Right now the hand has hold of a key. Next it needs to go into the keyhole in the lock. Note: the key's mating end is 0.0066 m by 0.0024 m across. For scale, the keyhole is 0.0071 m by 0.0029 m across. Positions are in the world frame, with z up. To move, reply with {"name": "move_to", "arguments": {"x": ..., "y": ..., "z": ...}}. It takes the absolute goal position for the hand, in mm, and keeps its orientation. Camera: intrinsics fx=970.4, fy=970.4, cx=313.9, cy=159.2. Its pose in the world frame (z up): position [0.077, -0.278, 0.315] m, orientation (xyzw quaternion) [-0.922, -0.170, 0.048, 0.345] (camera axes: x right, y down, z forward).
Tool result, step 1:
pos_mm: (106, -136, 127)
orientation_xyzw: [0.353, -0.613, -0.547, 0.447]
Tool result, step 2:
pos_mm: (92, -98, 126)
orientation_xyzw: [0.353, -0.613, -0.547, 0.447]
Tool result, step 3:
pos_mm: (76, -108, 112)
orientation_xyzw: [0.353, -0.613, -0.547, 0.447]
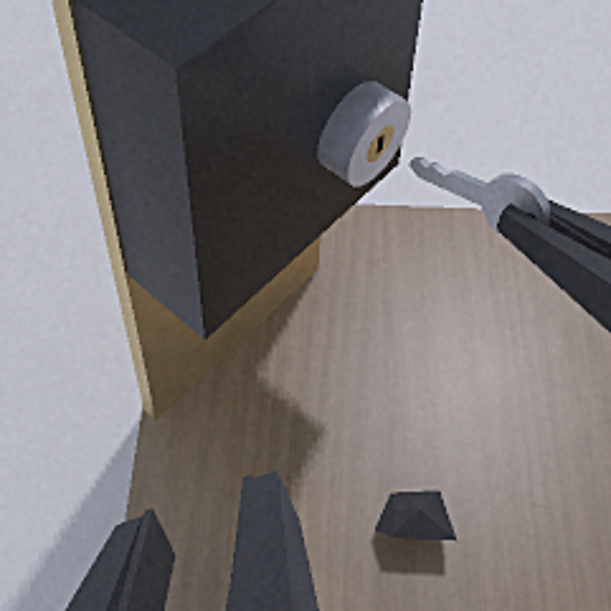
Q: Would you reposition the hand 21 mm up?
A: {"name": "move_to", "arguments": {"x": 76, "y": -108, "z": 133}}
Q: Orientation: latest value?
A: [0.353, -0.613, -0.547, 0.447]
